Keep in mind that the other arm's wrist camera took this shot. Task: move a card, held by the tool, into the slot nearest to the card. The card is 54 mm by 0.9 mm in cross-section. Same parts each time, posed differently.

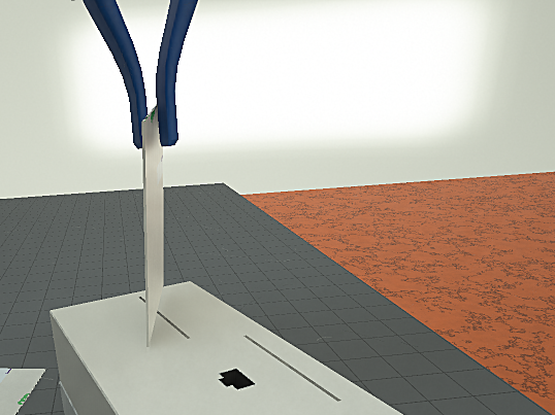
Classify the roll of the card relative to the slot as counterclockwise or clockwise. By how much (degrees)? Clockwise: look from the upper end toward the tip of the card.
Clockwise, 31 degrees
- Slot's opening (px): (161, 315)
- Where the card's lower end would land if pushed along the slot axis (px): (156, 320)

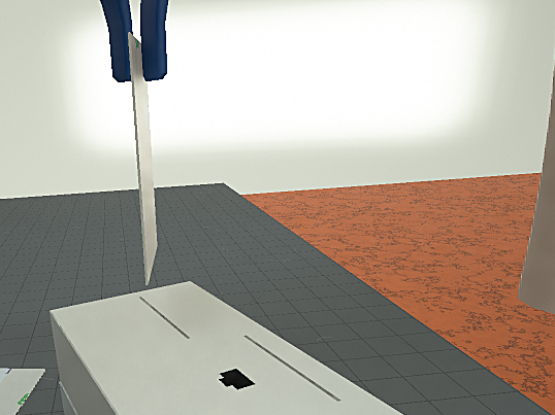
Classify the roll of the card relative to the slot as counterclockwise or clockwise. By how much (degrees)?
Clockwise, 28 degrees
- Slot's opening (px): (161, 315)
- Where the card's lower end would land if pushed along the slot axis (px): (155, 317)

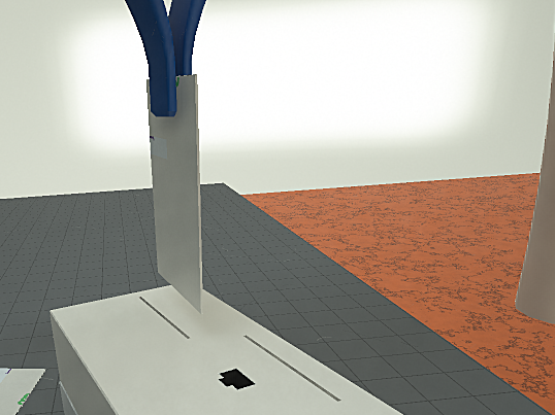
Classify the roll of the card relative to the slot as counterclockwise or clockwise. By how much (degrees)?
Clockwise, 6 degrees
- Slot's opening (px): (161, 315)
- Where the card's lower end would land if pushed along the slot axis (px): (179, 317)

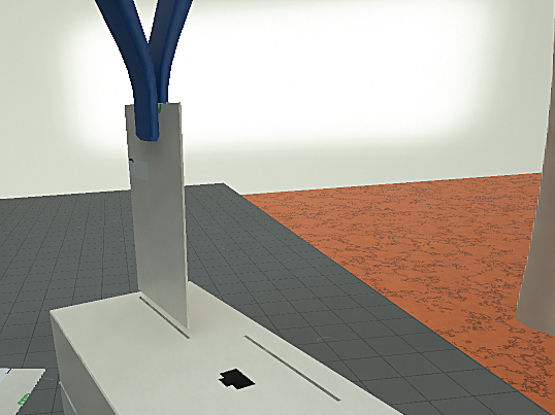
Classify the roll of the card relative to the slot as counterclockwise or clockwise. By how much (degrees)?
0 degrees
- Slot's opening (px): (161, 315)
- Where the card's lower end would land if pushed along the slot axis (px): (161, 315)

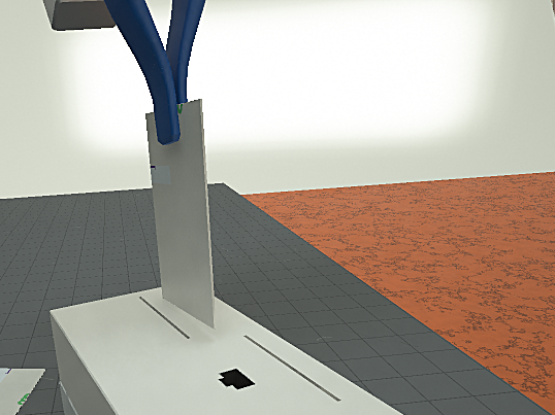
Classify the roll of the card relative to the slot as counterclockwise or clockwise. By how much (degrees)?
Clockwise, 1 degree
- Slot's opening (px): (161, 315)
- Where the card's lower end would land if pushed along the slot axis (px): (186, 317)

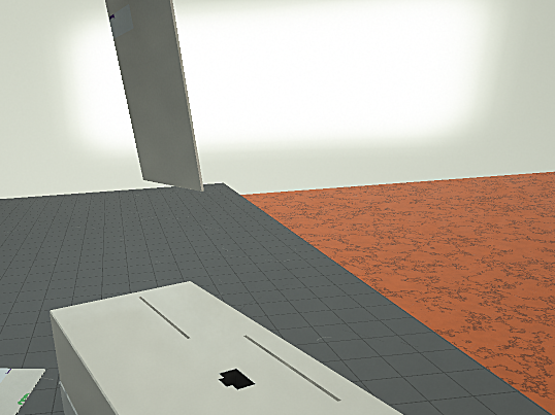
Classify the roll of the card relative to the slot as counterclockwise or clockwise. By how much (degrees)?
0 degrees
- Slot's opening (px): (161, 315)
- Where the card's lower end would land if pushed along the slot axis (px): (176, 323)

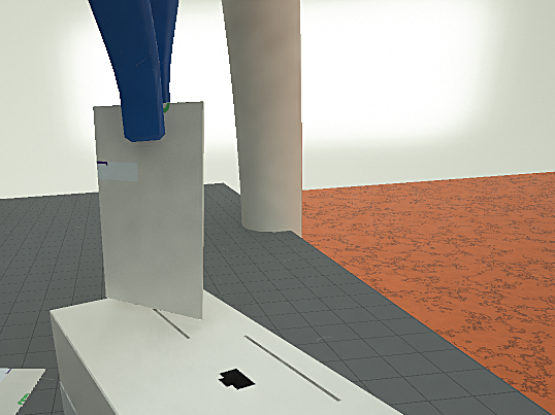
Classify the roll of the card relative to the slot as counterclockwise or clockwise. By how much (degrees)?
Counterclockwise, 30 degrees
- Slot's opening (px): (161, 315)
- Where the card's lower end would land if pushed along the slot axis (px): (152, 316)

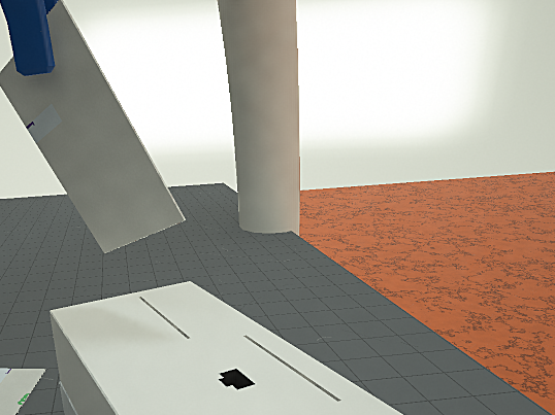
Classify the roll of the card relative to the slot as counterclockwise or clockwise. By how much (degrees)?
Counterclockwise, 26 degrees
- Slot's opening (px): (161, 315)
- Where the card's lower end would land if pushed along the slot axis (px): (147, 318)
